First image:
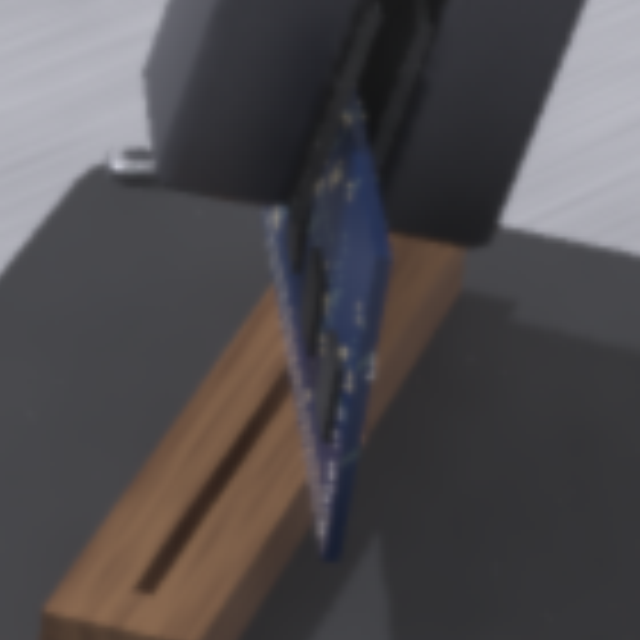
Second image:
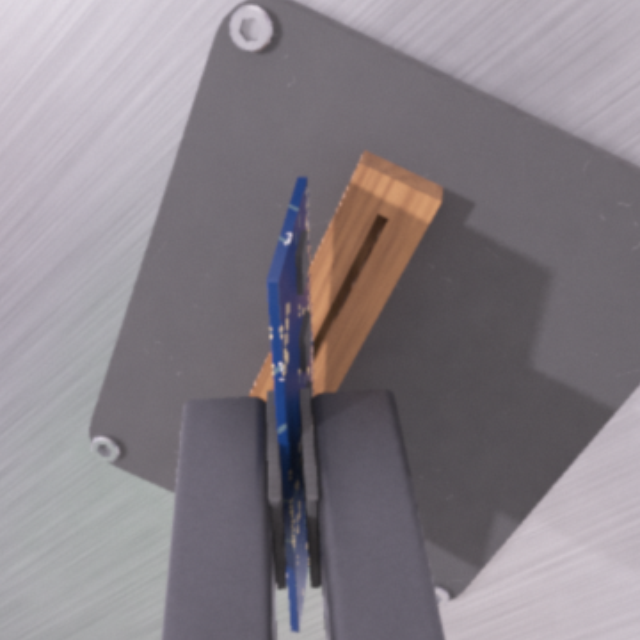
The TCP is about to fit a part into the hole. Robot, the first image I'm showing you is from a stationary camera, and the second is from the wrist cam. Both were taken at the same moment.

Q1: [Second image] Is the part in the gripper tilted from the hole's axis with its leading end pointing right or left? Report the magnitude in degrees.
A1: Left, 5°
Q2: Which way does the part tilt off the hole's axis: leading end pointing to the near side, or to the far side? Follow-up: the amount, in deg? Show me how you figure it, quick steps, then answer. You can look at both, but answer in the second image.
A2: If it were straight, the part would be seen about 32° from end-on
It's seen about 35° from end-on
Its rear end leans 35 - 32 = 3° to the far side, so its leading end points to the near side
=> Near side, 3°
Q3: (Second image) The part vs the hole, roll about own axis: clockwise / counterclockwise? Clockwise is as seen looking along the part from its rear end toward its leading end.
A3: Counterclockwise
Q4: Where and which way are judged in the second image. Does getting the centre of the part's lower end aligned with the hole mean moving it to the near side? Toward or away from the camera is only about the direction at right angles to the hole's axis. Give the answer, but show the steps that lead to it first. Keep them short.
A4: The second image: leading end at [309, 364], hole at [299, 378]
The first image: leading end at [292, 343], hole at [268, 406]
Let g be the gap along the axis, d the offset away from the second image's camera, and s the offset to the right in the second image
s ≈ 0.8 mm
In the second image it looks -3.1 mm out along the axis: 0.55 g + 0.84 d = -3.1
In the first image it looks 6.2 mm out along the axis: 0.86 g - 0.5 d - 0.08 s = 6.2
Solving: g = 3.7 mm, d = -6.1 mm
=> No
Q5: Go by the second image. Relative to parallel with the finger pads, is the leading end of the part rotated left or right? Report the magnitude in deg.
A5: Right, 9°
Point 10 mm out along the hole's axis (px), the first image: [276, 315]
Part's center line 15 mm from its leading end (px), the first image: [313, 212]
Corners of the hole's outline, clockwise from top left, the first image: [368, 244], [388, 248], [156, 590], [135, 585]
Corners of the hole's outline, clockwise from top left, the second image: [375, 218], [386, 224], [242, 500], [233, 496]
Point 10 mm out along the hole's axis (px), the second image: [290, 407]
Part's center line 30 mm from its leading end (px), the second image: [288, 473]
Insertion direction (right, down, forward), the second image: [0.22, -0.57, 0.80]
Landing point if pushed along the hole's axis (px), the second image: [312, 354]
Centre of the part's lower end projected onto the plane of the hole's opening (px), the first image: [289, 377]
